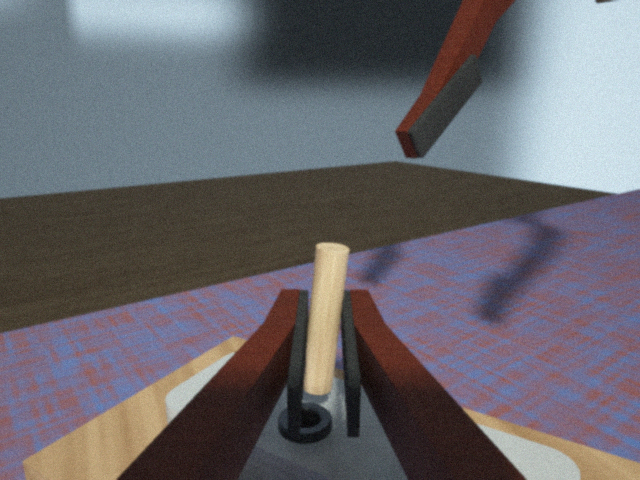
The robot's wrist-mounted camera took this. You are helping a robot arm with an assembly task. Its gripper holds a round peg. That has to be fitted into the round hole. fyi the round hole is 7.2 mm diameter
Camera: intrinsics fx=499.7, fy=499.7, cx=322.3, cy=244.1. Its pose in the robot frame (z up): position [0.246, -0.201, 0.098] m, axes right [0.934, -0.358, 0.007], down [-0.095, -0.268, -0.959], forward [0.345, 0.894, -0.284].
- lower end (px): (316, 386)
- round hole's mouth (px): (305, 417)
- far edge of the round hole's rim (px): (305, 407)
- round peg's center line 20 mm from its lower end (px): (326, 303)
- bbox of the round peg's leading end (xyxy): [301, 377, 331, 394]
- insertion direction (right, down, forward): [-0.01, 0.96, 0.28]
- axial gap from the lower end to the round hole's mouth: 9 mm
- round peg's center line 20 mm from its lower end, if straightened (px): (317, 303)
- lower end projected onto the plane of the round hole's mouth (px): (316, 420)
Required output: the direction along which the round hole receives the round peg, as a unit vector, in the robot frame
[0.00, 0.00, -1.00]
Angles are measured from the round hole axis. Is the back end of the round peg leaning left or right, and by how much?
Right, 6°
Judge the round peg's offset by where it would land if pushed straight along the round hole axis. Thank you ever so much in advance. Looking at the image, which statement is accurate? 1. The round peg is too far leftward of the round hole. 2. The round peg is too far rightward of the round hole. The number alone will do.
2
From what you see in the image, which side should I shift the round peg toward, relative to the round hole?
The left
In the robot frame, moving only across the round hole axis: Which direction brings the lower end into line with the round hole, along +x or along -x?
-x
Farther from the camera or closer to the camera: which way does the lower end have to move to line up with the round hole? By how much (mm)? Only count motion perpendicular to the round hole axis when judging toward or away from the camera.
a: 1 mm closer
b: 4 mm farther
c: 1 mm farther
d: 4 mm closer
c
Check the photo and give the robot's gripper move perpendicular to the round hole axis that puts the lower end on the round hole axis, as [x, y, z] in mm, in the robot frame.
[-2.0, 2.2, 0.0]
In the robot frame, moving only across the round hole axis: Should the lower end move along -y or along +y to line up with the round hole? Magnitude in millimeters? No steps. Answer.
2 mm +y
